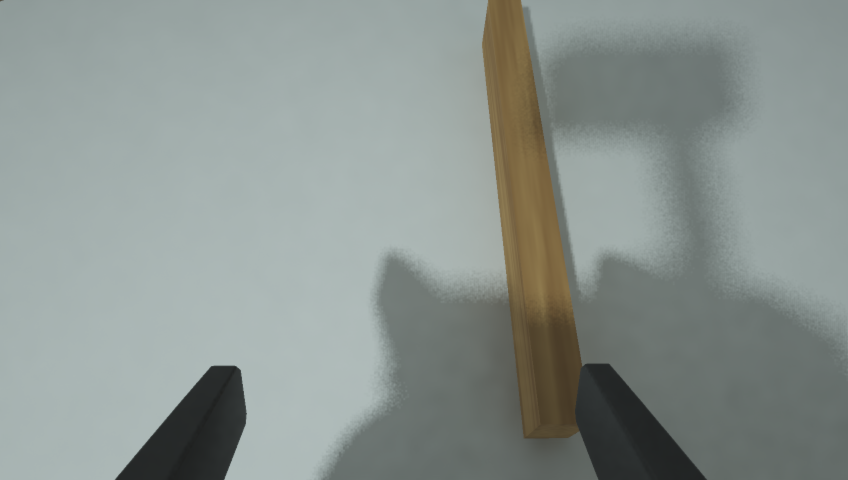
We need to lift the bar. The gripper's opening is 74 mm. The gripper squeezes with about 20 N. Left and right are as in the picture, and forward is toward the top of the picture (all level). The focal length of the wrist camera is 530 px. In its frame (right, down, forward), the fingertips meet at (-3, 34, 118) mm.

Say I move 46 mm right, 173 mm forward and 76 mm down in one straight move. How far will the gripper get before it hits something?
All the way

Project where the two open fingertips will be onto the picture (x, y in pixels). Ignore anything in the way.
(434, 80) and (579, 81)
